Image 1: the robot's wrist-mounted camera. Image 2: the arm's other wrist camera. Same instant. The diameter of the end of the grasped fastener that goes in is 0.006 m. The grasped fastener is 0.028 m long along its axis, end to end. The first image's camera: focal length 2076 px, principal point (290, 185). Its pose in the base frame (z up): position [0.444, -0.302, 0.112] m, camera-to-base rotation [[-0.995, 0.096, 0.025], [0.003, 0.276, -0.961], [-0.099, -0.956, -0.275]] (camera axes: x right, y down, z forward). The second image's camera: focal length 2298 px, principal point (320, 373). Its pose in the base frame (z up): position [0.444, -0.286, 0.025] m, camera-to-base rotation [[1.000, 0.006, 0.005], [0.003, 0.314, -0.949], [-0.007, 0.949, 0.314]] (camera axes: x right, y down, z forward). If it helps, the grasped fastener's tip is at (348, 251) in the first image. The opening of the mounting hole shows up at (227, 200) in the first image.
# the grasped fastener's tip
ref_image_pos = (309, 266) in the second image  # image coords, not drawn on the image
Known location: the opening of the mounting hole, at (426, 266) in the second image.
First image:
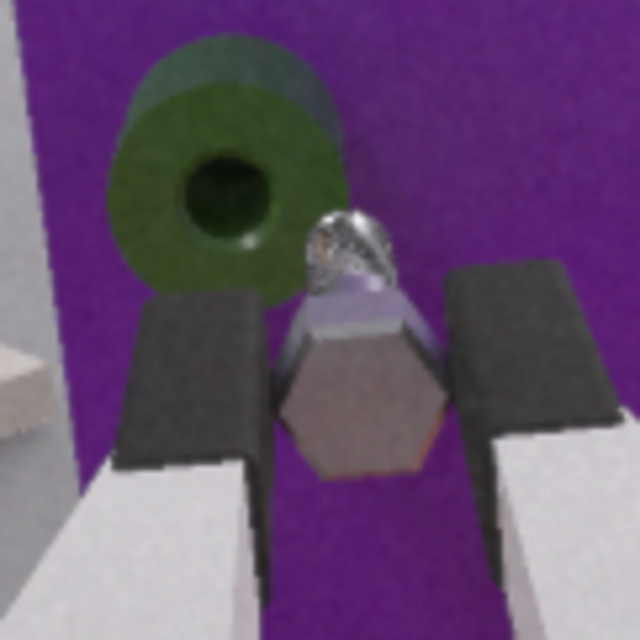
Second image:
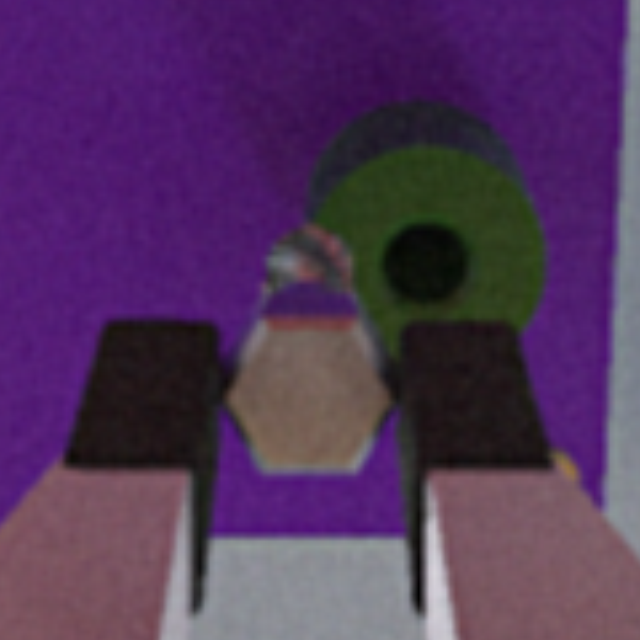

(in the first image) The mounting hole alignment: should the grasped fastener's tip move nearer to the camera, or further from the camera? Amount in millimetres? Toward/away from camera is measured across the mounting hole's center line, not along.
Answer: 1.3 mm nearer
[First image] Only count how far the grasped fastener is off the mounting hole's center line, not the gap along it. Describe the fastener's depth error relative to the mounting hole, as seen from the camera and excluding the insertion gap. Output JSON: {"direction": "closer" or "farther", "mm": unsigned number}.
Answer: {"direction": "farther", "mm": 1.3}
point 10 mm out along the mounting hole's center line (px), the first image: (223, 242)
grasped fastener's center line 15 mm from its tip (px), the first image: (355, 324)
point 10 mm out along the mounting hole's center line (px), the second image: (432, 305)
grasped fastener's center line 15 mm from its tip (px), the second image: (309, 331)
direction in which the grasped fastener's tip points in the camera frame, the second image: [0.00, -0.31, 0.95]
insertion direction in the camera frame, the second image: [0.00, -0.31, 0.95]
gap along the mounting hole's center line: 7.9 mm
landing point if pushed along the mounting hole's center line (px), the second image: (309, 236)
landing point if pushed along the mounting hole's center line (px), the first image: (345, 217)
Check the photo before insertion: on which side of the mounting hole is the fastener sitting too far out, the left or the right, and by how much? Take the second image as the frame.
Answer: The left, 8.2 mm
